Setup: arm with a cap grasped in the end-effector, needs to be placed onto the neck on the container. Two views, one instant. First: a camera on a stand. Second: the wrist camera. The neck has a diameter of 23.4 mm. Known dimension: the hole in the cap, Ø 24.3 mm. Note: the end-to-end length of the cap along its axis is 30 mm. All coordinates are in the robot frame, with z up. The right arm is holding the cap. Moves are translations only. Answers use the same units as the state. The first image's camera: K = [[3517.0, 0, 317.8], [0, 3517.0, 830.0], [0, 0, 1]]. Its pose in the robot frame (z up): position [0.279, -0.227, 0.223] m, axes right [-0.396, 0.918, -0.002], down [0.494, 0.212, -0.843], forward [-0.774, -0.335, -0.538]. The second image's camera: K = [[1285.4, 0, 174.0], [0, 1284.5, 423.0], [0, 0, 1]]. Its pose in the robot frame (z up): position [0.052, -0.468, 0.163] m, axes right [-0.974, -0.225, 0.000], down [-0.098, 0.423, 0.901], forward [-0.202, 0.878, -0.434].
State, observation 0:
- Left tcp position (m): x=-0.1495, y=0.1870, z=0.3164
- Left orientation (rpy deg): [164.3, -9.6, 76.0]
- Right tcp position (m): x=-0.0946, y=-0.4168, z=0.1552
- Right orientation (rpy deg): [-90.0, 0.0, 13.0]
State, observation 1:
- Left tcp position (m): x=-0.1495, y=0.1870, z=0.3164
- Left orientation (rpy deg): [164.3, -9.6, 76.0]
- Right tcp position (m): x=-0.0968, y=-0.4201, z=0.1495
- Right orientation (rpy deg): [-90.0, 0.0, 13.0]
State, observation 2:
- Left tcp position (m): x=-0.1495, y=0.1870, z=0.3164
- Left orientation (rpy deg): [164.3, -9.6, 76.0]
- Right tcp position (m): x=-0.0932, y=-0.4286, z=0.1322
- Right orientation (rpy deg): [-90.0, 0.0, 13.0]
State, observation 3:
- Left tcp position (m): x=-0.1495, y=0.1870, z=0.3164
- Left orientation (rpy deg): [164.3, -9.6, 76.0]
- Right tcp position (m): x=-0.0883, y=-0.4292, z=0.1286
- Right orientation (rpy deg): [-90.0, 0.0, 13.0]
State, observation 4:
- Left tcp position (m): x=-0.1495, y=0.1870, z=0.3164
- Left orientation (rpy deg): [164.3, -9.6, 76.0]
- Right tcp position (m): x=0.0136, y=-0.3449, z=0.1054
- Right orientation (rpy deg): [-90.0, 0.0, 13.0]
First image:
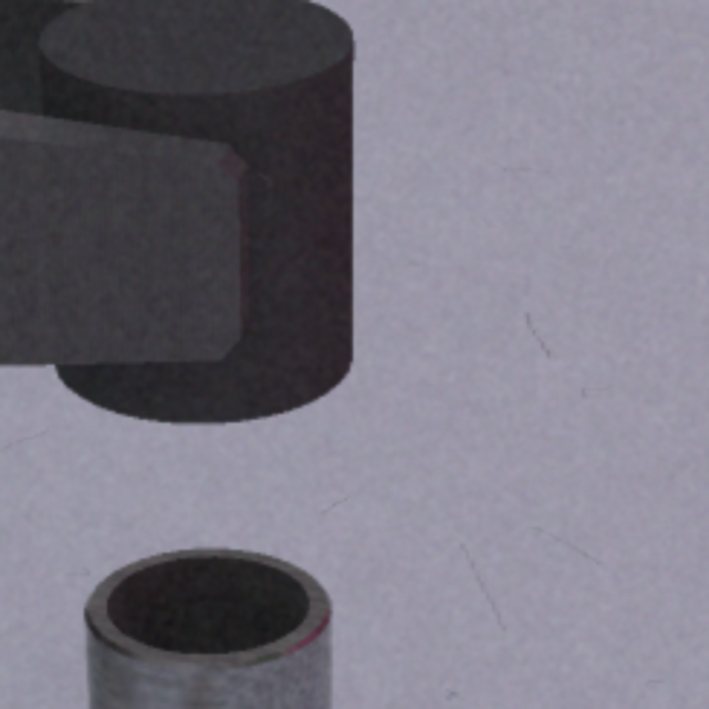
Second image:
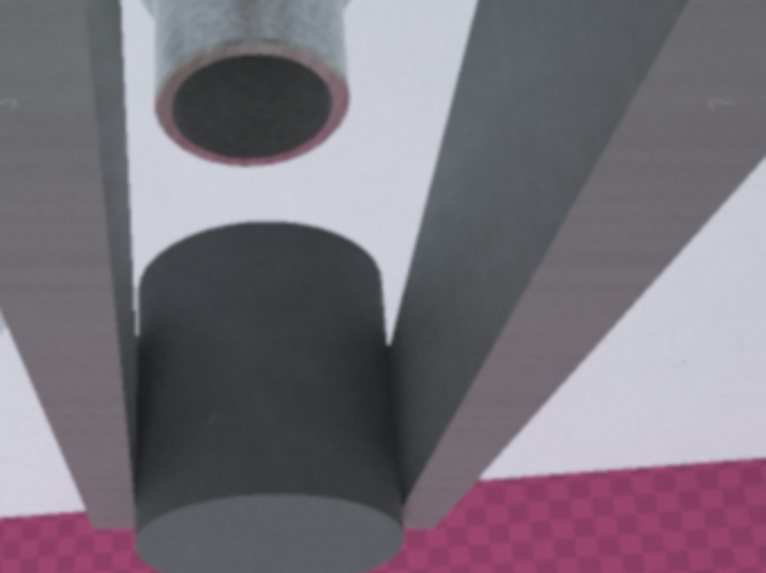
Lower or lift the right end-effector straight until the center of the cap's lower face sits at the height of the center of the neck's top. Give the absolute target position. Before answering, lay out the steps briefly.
Now at x=0.0136, y=-0.3449, z=0.1054
Move by x=0.0000, y=0.0000, z=-0.0251
x: 0.0136 + 0.0000 = 0.0136
y: -0.3449 + 0.0000 = -0.3449
z: 0.1054 - 0.0251 = 0.0803
=> x=0.0136, y=-0.3449, z=0.0803
